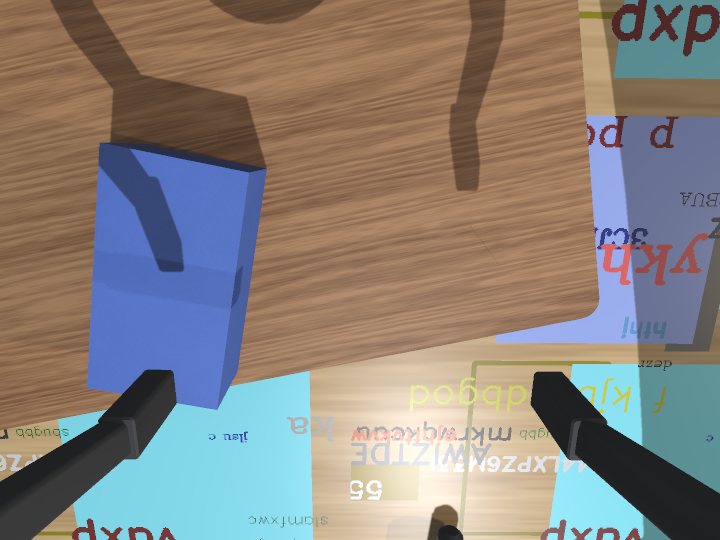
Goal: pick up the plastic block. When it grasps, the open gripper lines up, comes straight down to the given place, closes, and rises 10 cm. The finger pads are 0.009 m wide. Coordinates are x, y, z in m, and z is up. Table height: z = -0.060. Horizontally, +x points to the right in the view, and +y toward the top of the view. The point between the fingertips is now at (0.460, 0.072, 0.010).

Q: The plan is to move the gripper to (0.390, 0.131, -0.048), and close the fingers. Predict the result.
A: It's held firmly, and lifts cleanly.

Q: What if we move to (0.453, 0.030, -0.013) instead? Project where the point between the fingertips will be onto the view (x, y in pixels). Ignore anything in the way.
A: (337, 455)

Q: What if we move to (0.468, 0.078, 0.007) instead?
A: (382, 363)
